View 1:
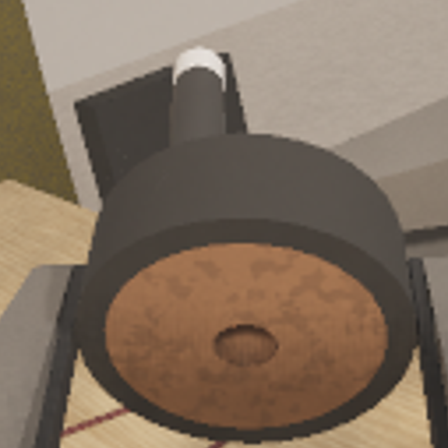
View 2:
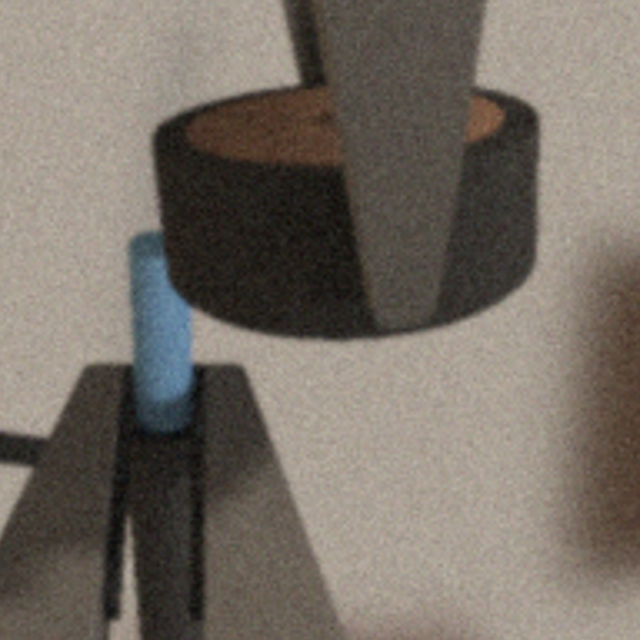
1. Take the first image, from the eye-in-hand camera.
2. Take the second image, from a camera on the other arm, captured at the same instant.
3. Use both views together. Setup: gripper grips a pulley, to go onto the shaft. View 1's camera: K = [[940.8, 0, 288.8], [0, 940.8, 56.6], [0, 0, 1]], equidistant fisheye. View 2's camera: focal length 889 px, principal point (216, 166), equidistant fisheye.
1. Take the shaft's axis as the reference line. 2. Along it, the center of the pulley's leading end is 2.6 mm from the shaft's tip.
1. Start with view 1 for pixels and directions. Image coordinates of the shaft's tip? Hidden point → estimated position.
(194, 364)
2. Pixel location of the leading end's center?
(248, 255)
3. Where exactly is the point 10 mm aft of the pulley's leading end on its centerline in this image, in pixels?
(246, 304)
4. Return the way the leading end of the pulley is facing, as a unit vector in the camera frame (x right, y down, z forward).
[-0.01, -0.52, 0.85]
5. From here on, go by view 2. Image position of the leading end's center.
(351, 257)
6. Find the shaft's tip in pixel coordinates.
(159, 242)
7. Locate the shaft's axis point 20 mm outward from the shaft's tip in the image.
(155, 98)
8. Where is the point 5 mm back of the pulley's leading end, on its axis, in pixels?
(349, 219)
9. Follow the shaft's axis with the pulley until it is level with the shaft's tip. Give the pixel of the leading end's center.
(350, 276)
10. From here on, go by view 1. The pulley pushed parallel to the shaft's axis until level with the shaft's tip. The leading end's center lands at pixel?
(247, 244)
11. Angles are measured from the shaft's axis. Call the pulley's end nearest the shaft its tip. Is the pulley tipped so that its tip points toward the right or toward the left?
Its tip points toward the right.
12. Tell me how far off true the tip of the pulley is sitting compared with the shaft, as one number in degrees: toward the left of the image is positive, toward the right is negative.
-3.3°
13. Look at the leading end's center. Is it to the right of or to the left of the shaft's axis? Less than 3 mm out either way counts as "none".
right
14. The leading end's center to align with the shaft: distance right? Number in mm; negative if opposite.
-8.6
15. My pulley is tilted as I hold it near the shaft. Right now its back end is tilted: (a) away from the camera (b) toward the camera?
a
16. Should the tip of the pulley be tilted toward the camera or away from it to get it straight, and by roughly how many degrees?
Away from the camera, 5.5°
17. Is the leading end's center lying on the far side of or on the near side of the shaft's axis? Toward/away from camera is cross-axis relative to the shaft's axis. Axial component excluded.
near side
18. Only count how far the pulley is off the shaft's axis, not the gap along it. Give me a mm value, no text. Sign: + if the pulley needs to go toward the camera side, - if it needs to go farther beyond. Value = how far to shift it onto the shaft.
-24.7
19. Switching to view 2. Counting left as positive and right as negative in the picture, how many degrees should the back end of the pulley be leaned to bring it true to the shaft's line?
-5.4°
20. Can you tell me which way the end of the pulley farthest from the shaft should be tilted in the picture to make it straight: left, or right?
Right
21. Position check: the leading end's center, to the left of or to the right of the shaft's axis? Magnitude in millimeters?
right, 24.5 mm
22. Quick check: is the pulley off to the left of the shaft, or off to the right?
It's off to the right.
